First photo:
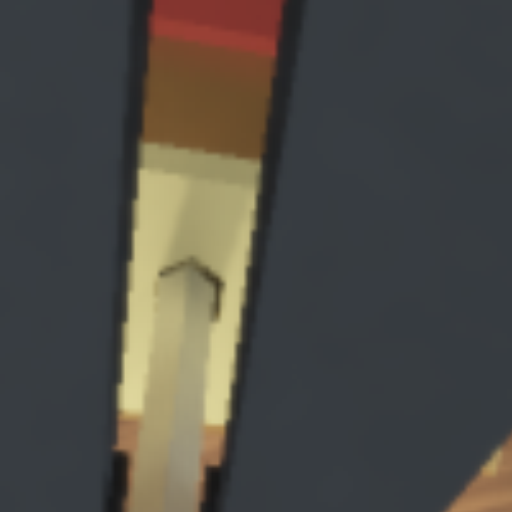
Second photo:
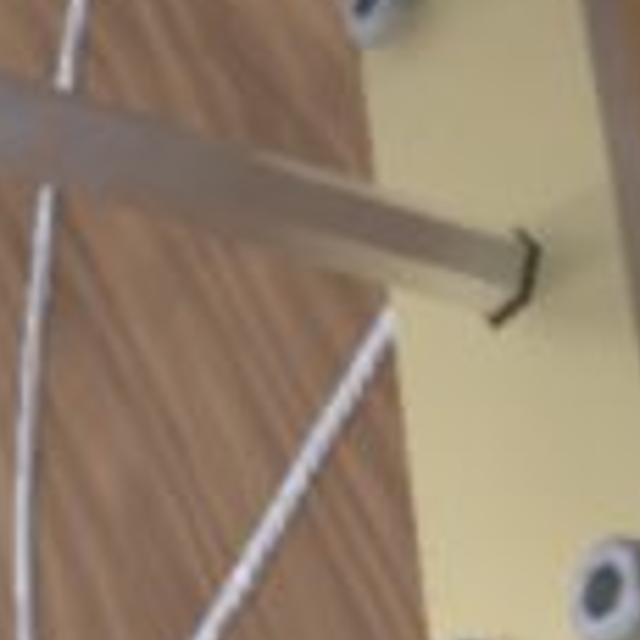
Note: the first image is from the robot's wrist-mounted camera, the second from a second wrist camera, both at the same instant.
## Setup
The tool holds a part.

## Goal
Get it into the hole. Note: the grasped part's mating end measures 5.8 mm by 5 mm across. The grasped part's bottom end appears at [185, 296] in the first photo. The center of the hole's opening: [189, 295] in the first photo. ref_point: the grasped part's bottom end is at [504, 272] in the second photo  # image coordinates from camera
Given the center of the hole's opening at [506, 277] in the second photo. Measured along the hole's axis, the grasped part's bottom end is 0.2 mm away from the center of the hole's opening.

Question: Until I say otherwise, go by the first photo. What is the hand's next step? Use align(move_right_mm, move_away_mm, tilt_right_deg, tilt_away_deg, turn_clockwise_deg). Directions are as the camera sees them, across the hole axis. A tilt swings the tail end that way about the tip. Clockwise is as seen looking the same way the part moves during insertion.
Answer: align(0.3, 0.0, 0, 0, 0)
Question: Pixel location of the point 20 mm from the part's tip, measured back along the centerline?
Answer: [174, 398]
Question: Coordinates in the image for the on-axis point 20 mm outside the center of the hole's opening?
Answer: [179, 398]
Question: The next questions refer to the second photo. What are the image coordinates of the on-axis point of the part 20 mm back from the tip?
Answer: [239, 192]
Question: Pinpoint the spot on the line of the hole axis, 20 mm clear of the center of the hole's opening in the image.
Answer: [241, 198]
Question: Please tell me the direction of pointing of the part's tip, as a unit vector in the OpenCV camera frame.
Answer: [0.91, 0.18, 0.38]
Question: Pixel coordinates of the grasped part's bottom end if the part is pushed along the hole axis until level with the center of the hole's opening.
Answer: [506, 273]
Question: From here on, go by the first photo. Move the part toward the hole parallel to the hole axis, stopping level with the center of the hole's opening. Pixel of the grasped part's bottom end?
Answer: [186, 295]
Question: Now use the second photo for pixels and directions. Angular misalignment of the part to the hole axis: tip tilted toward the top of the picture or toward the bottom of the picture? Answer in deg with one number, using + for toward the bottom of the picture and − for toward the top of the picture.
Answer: +0.1
